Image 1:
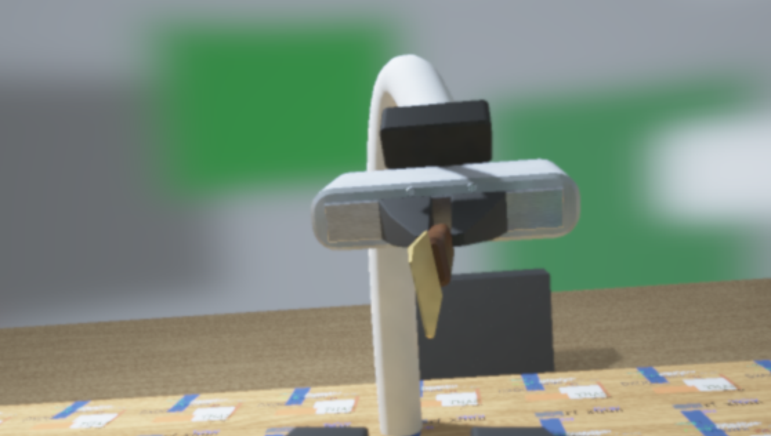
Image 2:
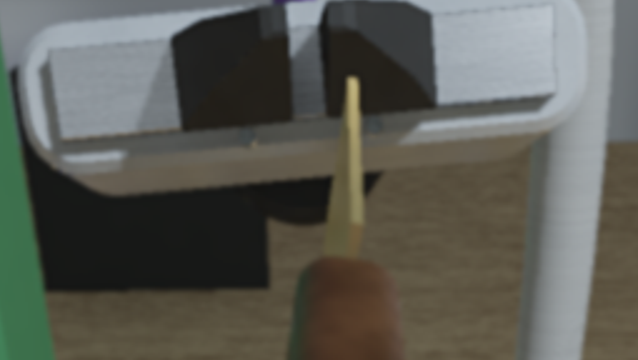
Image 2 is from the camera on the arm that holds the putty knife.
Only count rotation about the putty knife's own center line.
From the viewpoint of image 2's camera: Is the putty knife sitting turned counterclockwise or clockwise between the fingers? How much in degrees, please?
Clockwise, 9 deg
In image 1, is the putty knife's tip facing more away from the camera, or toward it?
Toward
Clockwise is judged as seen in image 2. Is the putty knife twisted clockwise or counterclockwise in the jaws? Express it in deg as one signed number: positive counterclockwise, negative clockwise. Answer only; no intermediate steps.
-9
